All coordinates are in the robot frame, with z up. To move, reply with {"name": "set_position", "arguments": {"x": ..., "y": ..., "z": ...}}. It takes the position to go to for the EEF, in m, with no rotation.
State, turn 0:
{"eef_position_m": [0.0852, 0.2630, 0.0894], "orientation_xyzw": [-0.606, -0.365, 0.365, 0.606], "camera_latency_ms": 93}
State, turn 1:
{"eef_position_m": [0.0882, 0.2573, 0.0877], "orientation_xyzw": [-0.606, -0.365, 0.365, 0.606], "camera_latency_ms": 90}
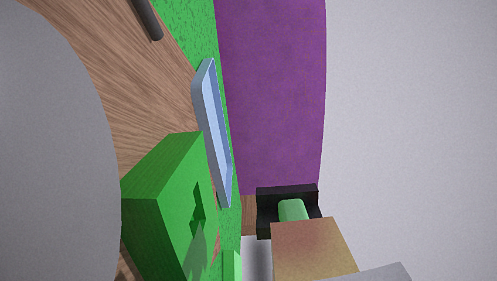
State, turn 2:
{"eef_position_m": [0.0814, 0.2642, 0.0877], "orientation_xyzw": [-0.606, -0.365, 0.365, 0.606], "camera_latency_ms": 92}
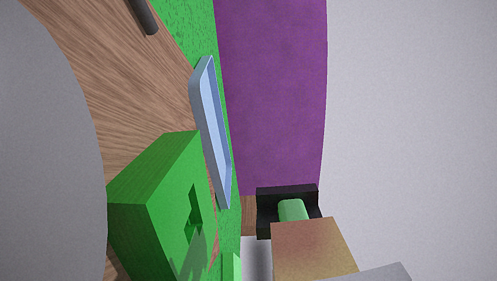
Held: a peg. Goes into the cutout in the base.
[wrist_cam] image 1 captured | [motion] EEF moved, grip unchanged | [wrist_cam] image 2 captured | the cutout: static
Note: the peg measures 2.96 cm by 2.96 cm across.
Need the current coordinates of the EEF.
[0.0814, 0.2642, 0.0877]

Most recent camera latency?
92 ms

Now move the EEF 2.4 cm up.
{"name": "set_position", "arguments": {"x": 0.0814, "y": 0.2642, "z": 0.1117}}

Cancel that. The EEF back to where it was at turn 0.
{"name": "set_position", "arguments": {"x": 0.0852, "y": 0.2630, "z": 0.0894}}
